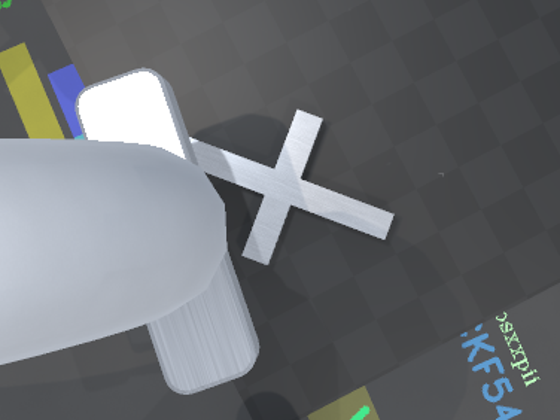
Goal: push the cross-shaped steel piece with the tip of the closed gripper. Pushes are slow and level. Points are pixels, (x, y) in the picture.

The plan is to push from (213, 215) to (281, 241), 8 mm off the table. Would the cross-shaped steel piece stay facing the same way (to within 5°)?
No.

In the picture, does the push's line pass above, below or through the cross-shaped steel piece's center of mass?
Below it

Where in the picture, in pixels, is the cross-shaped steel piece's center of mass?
(282, 187)

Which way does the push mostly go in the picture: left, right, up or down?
right
